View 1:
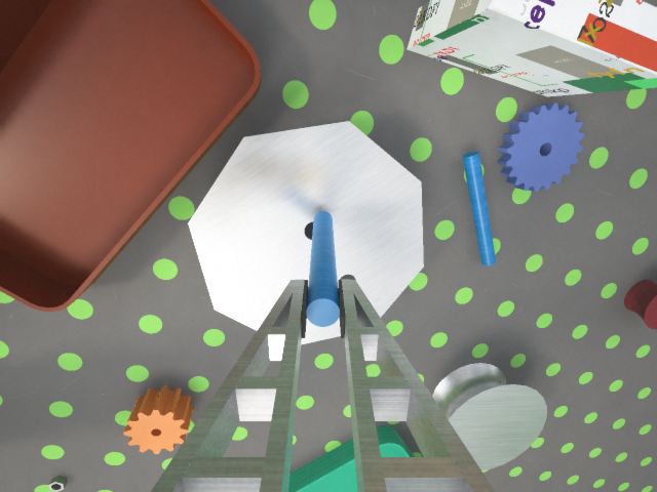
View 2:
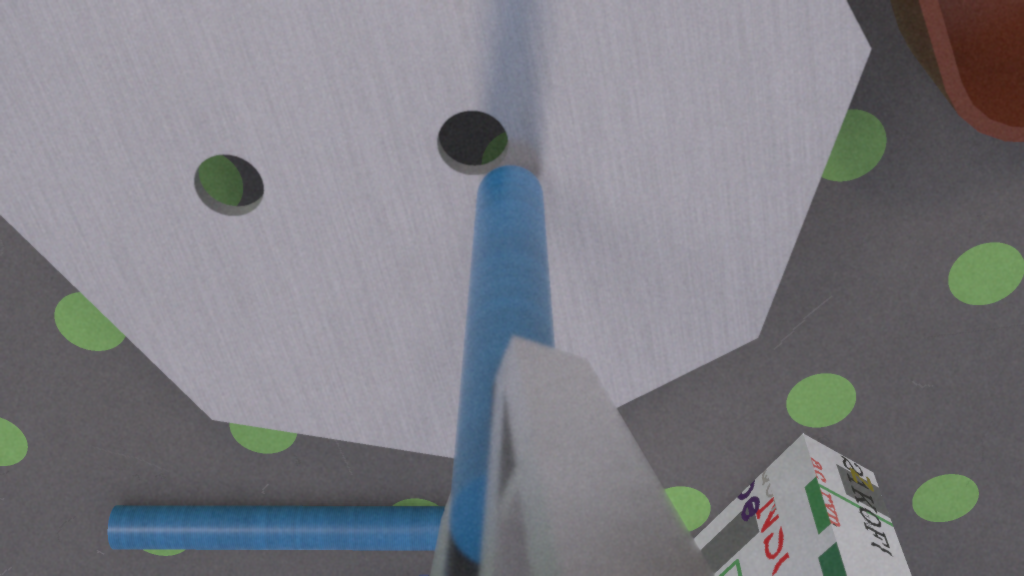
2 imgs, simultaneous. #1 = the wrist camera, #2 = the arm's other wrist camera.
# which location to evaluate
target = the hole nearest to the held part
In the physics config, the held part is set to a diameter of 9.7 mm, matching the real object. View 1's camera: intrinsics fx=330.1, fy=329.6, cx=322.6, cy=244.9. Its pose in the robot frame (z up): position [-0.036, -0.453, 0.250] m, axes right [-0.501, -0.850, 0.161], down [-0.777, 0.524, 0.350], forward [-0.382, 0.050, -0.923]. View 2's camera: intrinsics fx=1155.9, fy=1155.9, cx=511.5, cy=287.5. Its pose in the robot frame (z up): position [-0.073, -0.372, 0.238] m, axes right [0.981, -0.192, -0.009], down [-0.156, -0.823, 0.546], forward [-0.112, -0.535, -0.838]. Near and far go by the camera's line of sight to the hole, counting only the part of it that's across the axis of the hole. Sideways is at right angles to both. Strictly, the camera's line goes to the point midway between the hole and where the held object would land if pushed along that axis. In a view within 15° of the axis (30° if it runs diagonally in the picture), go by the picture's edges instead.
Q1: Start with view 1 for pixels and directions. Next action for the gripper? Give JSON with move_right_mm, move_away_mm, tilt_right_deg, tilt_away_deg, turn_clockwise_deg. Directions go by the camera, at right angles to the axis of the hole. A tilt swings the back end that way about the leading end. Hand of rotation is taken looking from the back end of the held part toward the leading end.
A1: {"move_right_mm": -6.7, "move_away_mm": 4.9, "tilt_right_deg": 10, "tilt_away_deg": 1, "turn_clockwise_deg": 0}
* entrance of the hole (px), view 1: (314, 231)
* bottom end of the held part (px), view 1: (323, 220)
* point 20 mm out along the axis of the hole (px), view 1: (319, 244)
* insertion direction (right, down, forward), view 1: [-0.16, -0.35, 0.92]
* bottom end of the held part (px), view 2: (510, 197)
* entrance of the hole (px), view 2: (472, 143)
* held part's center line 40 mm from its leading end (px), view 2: (509, 311)
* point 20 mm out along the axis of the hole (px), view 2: (467, 209)
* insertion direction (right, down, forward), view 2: [0.01, -0.55, 0.84]
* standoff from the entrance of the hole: 0.50 cm
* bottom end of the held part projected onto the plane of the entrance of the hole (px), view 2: (510, 181)
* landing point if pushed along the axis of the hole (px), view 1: (321, 217)
